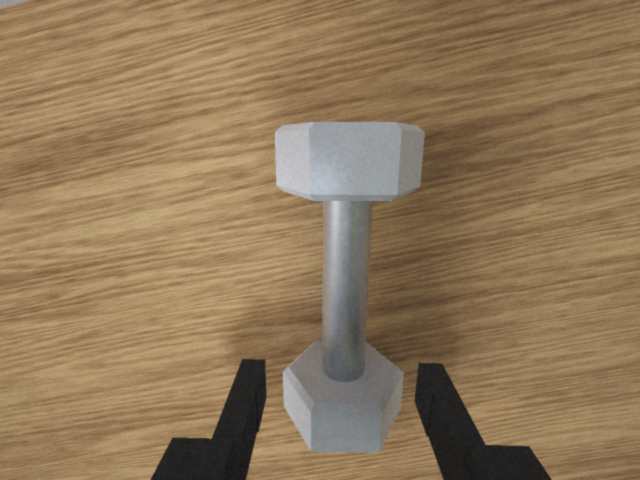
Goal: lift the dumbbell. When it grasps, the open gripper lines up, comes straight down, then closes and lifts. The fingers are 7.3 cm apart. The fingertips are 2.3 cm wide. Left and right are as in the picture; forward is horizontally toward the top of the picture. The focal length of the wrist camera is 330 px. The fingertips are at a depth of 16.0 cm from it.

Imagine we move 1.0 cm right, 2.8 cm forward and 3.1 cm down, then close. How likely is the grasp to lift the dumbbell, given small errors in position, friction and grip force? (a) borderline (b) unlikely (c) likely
a

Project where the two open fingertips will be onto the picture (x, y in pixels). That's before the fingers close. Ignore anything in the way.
[291, 297] and [424, 300]

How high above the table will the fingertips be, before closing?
2.5 cm

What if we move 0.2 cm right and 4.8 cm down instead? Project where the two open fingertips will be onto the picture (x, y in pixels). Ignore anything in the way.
[282, 326] and [399, 328]

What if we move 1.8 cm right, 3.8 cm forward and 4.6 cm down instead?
[306, 270] and [431, 273]

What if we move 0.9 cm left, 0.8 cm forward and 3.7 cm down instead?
[261, 324] and [385, 327]

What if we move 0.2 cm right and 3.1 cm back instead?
[272, 428] and [415, 432]
